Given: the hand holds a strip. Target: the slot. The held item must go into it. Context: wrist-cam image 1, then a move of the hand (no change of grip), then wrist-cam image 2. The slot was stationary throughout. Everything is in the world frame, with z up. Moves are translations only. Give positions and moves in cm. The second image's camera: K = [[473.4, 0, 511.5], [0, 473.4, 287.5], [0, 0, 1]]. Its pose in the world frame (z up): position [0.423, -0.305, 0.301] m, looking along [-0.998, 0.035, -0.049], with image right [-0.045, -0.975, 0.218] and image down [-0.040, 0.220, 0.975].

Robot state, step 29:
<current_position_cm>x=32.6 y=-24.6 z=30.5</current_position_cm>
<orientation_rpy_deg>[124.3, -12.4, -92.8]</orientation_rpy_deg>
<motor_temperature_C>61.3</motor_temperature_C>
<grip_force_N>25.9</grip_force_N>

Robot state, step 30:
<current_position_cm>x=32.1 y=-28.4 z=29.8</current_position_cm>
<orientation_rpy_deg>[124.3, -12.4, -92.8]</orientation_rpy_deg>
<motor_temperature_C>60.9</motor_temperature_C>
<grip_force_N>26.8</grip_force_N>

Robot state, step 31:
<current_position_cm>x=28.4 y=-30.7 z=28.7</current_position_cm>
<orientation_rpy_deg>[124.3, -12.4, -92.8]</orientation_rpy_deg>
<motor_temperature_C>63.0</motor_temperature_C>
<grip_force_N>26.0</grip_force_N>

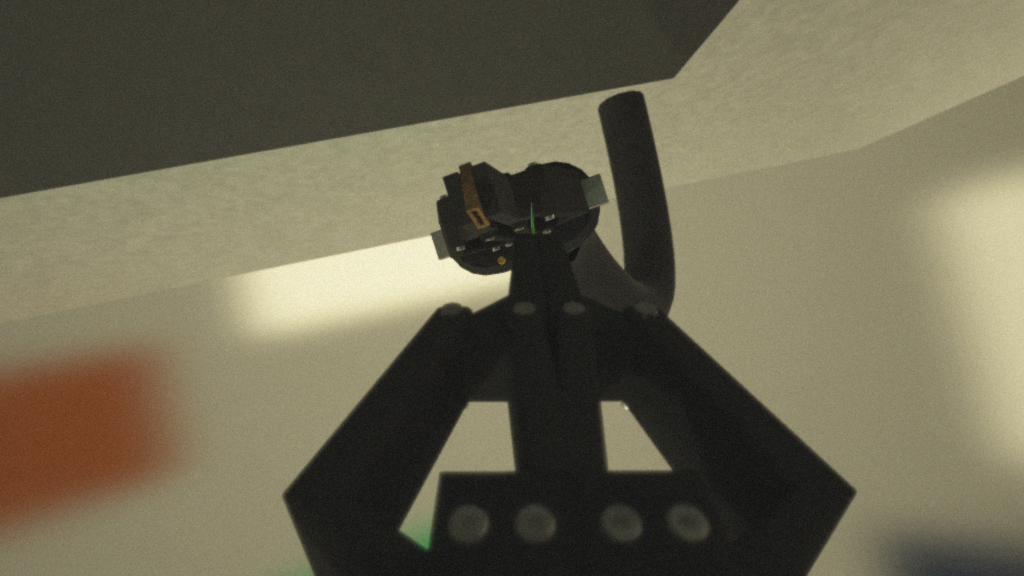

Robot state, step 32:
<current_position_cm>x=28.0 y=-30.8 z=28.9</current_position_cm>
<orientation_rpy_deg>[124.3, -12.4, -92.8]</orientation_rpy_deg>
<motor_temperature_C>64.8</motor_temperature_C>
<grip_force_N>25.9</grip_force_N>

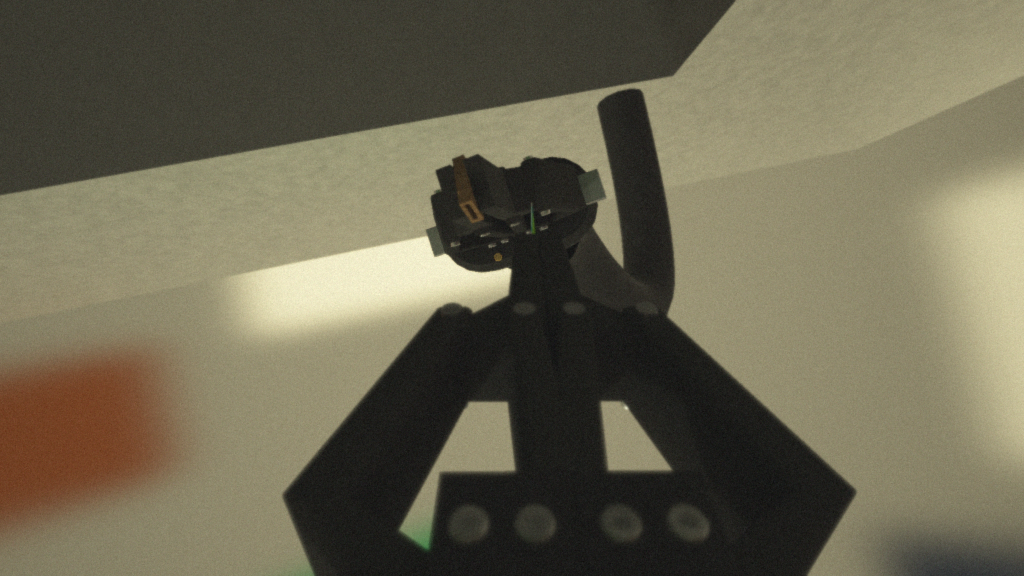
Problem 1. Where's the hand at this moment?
x=28.0 y=-30.8 z=28.9

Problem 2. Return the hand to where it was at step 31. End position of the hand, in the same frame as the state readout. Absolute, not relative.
x=28.4 y=-30.7 z=28.7
